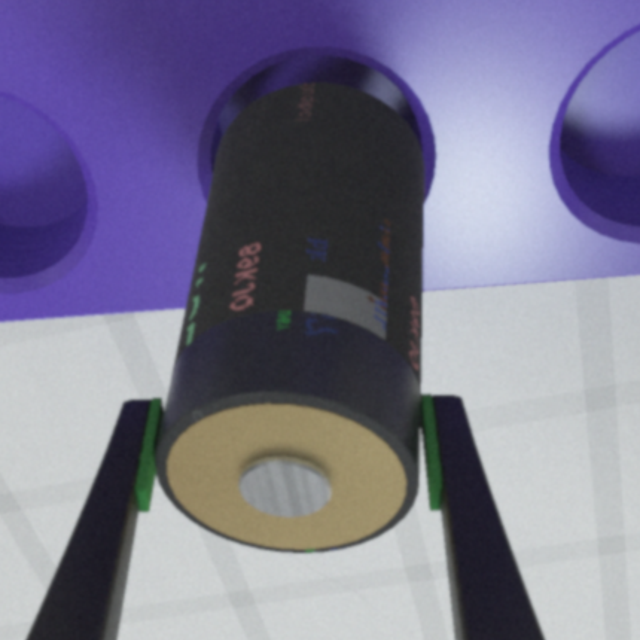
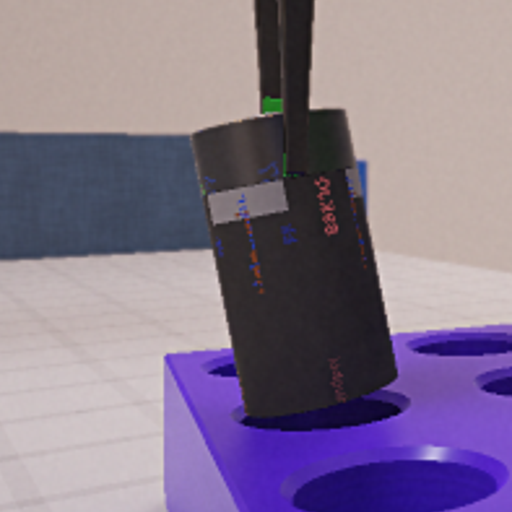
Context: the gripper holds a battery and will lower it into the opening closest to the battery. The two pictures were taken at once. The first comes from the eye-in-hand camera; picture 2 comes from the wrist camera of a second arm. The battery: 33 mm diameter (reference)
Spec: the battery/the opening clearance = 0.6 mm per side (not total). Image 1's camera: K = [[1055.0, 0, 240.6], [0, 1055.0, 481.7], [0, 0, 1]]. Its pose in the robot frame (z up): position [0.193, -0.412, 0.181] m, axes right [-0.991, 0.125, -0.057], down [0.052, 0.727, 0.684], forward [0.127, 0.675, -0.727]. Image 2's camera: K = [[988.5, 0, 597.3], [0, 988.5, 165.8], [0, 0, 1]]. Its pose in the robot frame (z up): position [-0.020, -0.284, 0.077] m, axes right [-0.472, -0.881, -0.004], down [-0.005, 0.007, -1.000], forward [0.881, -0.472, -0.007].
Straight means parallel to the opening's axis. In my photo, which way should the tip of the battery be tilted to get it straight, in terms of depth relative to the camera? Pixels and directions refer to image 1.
Away from the camera
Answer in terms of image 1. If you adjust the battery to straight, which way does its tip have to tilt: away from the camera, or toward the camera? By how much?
Away from the camera, 10.1 degrees
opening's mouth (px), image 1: [315, 166]
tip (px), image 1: [319, 175]
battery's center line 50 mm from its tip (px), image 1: [292, 415]
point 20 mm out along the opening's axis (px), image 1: [315, 230]
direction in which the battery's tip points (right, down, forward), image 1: [0.11, -0.80, 0.59]
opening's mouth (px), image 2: [322, 407]
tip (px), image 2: [323, 394]
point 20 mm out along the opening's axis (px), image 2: [322, 316]
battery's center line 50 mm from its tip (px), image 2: [279, 170]
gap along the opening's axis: 3.0 mm
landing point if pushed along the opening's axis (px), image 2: [323, 407]
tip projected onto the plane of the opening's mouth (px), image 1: [319, 166]
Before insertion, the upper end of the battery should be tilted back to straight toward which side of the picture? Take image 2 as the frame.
Right
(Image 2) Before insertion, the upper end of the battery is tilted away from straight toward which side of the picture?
Left
